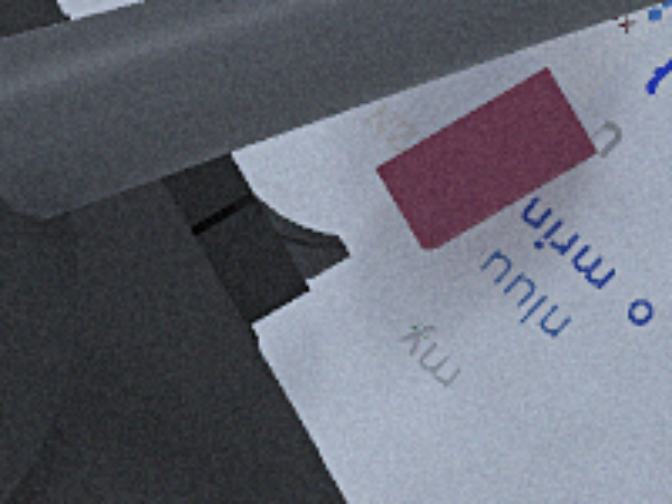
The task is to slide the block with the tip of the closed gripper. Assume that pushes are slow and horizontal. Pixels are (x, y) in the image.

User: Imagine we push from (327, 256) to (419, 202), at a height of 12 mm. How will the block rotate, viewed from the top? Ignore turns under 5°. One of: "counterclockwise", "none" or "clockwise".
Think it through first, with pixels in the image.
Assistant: In the image, it goes mostly right.
The center of mass is at (490, 160).
The push's line passes through the center of mass.
Pushing right, through the center of mass, slides it with almost no turn.
Answer: none
